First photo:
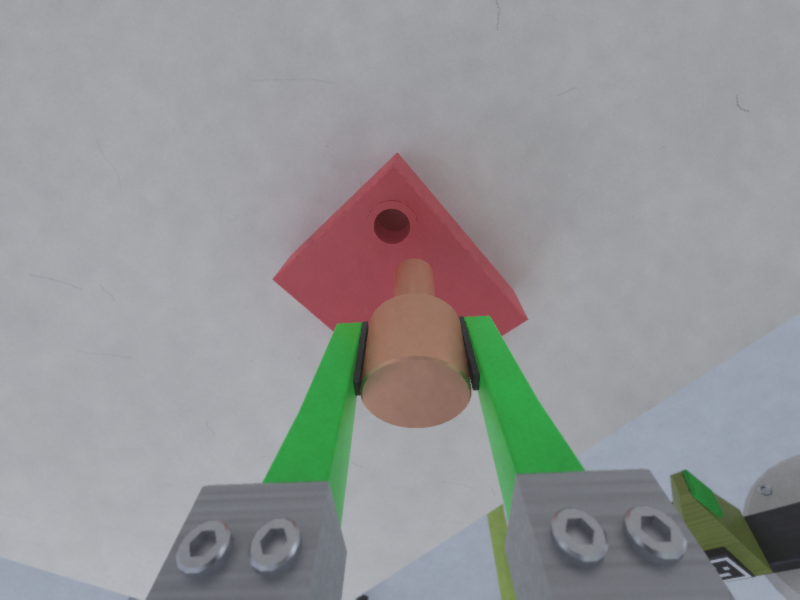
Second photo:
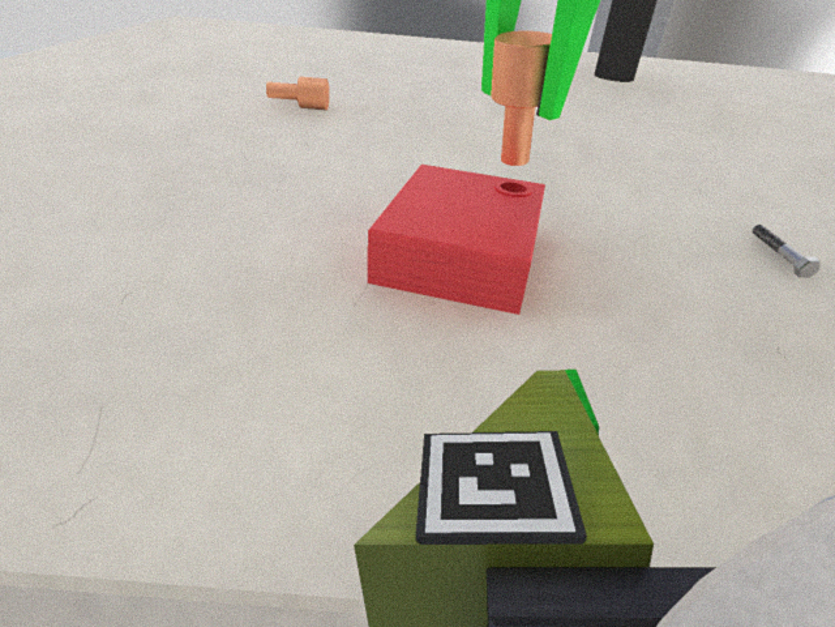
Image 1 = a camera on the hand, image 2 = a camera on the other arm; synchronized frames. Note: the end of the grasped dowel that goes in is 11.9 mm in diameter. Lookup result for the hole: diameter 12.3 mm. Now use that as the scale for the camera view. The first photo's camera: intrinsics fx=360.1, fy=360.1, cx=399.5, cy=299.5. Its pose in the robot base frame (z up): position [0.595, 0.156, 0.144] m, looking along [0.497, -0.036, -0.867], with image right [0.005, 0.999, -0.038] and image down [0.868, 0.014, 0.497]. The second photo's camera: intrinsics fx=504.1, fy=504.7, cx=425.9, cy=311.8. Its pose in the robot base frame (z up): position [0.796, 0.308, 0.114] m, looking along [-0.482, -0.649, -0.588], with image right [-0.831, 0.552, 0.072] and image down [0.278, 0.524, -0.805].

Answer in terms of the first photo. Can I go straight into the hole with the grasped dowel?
Not yet. Tilt the grasped dowel's back end 7° nearer to the camera, pivoting on its leading end. Move the grasped dowel 8 mm to the left and 9 mm nearer to the camera. Then slide it straight in.
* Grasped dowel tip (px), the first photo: (413, 275)
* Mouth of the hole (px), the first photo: (391, 226)
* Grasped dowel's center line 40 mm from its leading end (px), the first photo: (415, 373)
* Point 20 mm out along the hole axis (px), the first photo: (387, 249)
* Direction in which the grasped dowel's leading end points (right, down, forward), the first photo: [0.02, -0.60, 0.80]
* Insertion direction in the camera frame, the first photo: [0.04, -0.50, 0.87]
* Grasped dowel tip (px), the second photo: (515, 159)
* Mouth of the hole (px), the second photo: (513, 187)
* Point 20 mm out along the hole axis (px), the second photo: (521, 143)
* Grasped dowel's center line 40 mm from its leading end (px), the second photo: (524, 57)
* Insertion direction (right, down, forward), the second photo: [-0.07, 0.81, 0.59]
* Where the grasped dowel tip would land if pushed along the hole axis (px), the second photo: (508, 197)
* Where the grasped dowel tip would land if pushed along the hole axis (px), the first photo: (414, 254)
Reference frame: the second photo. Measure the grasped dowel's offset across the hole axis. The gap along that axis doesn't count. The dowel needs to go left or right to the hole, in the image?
Right
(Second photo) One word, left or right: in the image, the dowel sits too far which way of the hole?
left
